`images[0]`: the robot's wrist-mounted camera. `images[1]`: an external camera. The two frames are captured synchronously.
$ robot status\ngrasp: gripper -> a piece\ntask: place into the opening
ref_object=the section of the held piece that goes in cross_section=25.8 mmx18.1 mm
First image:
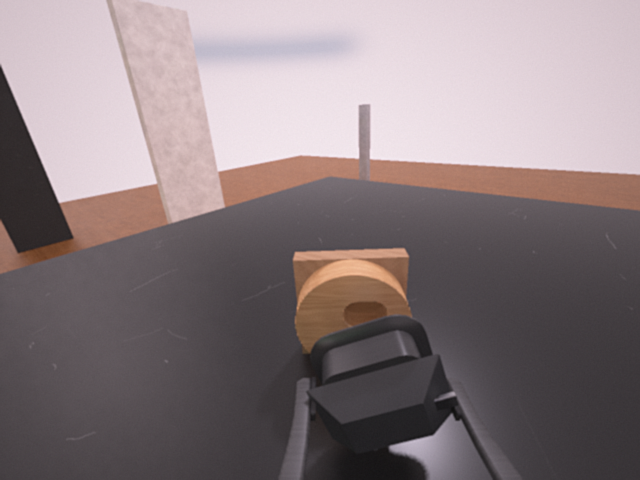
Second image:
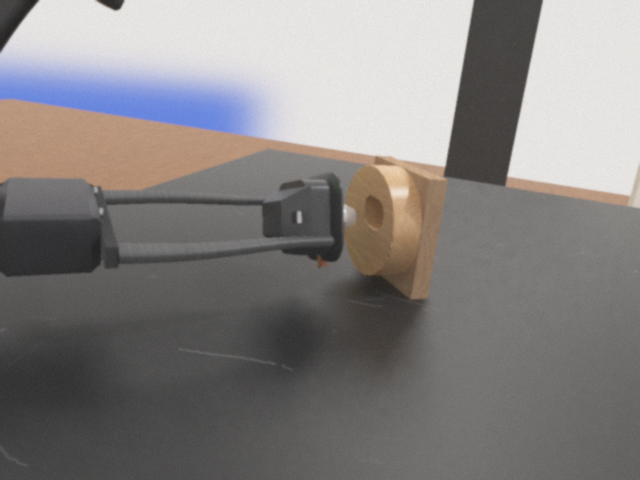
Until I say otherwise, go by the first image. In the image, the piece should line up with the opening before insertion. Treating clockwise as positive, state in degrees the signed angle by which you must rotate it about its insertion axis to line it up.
+18°
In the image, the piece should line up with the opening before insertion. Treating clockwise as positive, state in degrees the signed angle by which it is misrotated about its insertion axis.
-18°
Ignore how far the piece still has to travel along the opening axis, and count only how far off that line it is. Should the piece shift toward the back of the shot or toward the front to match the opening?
Toward the front
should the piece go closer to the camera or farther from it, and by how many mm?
closer to the camera, 3.0 mm
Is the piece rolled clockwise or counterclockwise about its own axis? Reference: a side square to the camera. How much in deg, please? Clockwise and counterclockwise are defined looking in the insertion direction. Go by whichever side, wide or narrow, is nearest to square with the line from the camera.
8 degrees counterclockwise
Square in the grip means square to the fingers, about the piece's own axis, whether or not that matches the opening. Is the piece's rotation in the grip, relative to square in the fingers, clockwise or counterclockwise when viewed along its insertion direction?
Counterclockwise
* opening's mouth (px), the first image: [365, 315]
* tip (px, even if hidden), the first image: [368, 337]
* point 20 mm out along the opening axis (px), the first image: [369, 338]
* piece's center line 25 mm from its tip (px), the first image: [376, 374]
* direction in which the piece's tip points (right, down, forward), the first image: [0.00, -0.39, 0.92]
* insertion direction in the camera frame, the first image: [0.04, -0.40, 0.92]
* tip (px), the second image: [350, 217]
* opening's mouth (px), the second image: [373, 212]
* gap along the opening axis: 15.9 mm
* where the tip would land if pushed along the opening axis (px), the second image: [372, 217]
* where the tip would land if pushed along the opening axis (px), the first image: [365, 319]
